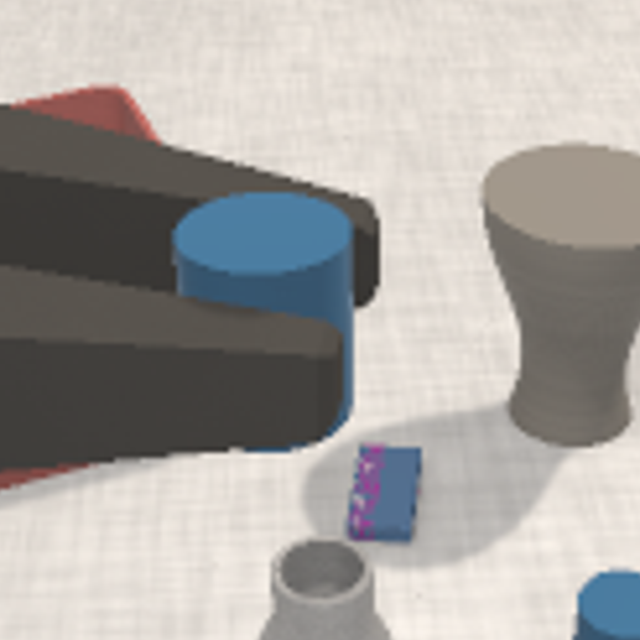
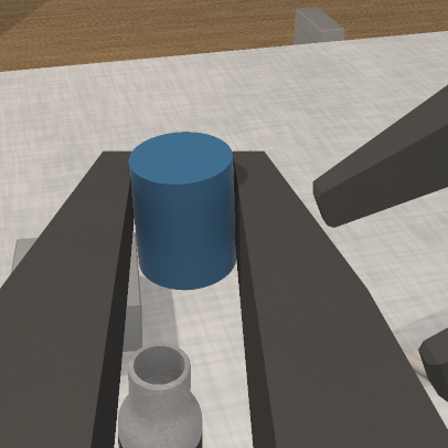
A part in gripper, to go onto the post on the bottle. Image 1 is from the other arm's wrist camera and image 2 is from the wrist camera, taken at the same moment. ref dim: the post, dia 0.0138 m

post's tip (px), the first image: [321, 568]
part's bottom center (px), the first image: [270, 406]
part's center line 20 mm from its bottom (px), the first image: [263, 257]
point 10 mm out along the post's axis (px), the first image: [319, 512]
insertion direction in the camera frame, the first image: [0.03, 0.74, 0.68]
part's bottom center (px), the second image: [187, 258]
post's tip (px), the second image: [159, 364]
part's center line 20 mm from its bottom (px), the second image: [181, 171]
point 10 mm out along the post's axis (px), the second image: [158, 328]
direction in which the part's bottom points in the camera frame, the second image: [0.06, 0.92, 0.38]
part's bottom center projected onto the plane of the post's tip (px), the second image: [187, 378]
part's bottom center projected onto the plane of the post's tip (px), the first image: [282, 596]

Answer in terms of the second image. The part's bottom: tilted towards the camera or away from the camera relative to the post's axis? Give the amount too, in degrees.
0 degrees

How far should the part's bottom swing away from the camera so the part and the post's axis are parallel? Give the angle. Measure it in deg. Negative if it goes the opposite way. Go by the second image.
0

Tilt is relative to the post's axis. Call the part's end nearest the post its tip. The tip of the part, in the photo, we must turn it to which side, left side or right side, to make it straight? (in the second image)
left

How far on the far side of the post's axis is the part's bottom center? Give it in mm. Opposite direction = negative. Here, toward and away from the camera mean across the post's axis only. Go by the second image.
-4

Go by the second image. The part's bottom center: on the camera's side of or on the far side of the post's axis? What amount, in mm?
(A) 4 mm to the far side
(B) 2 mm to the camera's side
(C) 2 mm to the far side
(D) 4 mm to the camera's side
D

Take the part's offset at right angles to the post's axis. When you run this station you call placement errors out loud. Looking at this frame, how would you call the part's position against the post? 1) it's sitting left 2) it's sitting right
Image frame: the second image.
2

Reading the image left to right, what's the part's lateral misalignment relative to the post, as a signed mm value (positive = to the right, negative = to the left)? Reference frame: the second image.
+6 mm

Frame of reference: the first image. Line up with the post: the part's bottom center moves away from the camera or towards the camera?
away

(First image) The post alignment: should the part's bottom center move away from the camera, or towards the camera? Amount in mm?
away, 5 mm
